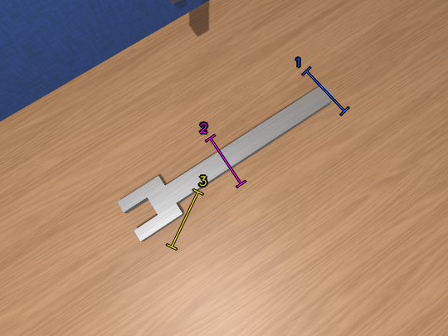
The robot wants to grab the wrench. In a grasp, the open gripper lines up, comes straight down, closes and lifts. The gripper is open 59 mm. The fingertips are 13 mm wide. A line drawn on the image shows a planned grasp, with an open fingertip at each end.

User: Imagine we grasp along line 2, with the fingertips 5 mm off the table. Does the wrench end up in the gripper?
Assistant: Yes.
